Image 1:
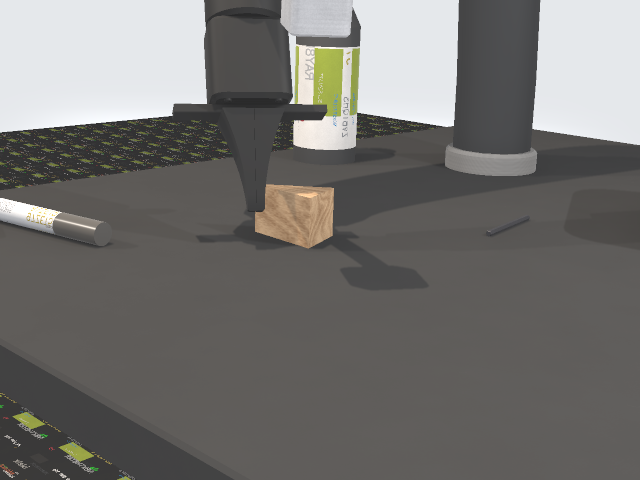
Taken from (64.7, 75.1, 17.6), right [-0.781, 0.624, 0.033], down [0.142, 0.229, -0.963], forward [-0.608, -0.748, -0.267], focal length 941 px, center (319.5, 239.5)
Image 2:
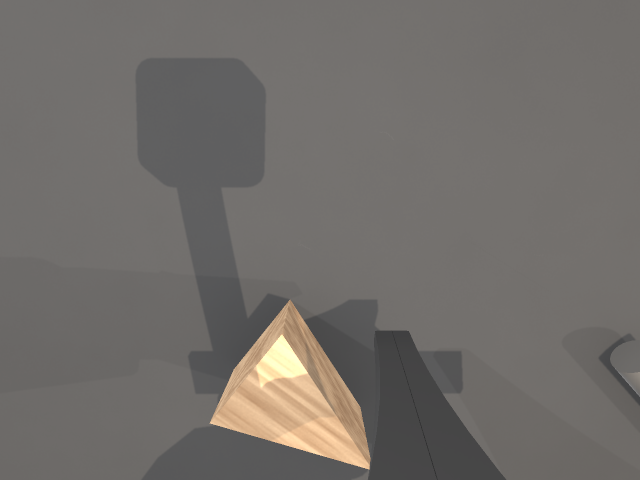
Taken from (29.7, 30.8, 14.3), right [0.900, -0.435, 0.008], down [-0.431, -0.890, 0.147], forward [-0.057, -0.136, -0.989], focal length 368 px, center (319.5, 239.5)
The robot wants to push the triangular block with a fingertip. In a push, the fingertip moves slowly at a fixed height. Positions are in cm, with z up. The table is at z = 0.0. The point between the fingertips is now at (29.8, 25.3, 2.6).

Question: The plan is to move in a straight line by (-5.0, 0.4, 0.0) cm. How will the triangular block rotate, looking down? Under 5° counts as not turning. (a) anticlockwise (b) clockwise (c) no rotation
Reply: a

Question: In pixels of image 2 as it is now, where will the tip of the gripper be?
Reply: (252, 383)

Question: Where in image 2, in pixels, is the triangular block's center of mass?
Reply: (292, 381)

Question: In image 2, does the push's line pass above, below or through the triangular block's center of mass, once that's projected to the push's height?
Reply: Above it

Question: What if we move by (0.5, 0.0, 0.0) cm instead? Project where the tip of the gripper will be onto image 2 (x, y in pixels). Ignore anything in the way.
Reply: (403, 327)

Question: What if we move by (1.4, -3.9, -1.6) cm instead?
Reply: (454, 387)
